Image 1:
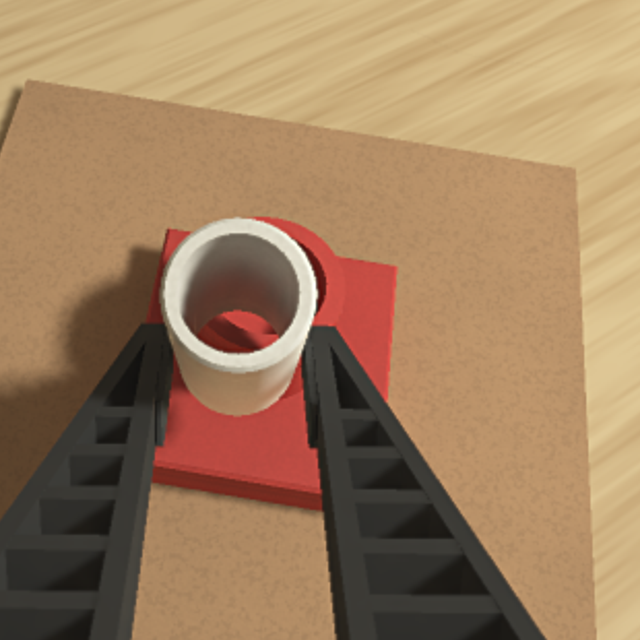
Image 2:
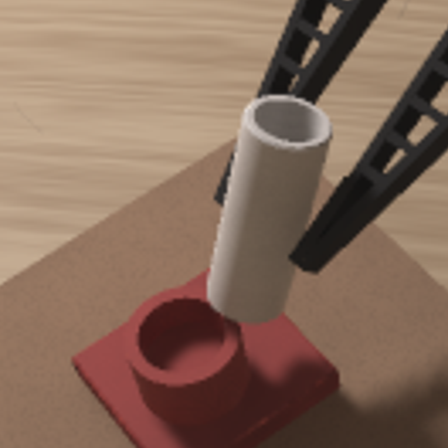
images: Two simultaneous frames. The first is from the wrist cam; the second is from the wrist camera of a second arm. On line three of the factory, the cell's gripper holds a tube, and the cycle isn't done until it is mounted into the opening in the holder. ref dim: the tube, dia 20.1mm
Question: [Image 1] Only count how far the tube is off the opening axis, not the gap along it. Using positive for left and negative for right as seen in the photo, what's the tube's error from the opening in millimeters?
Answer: +3.0 mm
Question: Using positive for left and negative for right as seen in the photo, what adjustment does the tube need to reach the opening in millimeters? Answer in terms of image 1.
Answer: -3.0 mm
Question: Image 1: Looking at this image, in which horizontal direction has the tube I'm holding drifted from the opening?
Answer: To the left.
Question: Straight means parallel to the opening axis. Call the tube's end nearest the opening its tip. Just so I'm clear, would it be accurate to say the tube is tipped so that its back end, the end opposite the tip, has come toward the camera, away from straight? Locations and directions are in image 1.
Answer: Yes
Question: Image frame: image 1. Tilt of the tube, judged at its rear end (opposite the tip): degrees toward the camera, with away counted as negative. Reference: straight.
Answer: 20°
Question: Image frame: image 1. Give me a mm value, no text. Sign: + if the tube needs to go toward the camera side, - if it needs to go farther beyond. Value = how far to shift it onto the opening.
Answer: -18.2
